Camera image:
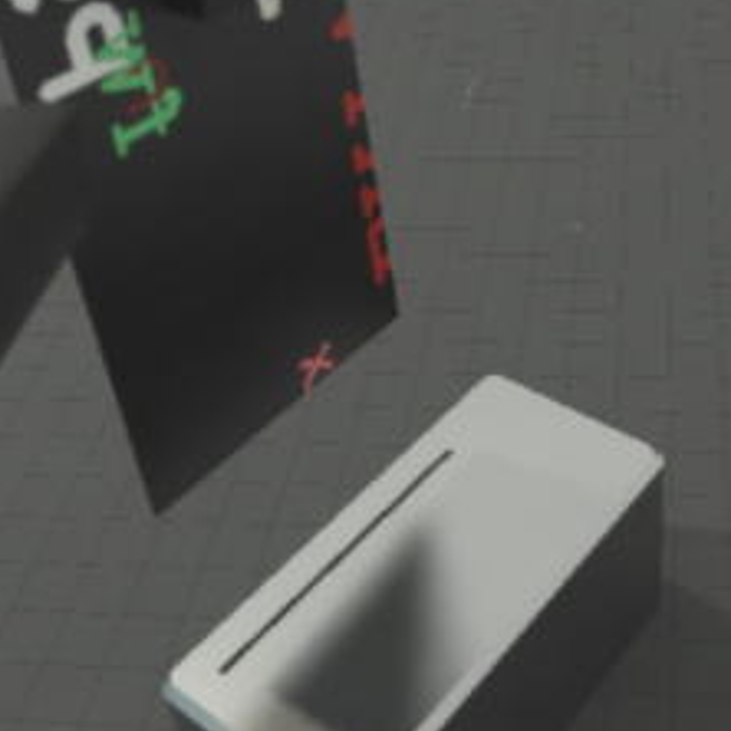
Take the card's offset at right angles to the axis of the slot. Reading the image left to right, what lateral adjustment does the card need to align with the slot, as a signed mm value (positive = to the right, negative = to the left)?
+4 mm
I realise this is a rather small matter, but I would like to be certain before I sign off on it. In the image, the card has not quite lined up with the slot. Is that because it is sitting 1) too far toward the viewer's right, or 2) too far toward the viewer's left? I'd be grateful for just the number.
2
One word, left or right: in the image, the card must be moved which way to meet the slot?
right
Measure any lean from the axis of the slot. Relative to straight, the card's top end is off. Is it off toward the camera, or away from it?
away
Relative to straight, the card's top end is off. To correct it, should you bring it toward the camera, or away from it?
toward
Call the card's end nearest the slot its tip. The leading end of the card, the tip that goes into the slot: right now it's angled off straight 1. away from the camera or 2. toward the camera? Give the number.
2
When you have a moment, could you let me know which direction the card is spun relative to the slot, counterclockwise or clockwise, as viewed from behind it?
Counterclockwise
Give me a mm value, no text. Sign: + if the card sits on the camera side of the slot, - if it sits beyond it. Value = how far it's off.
-8
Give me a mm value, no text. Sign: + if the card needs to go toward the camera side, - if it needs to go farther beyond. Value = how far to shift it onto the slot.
8
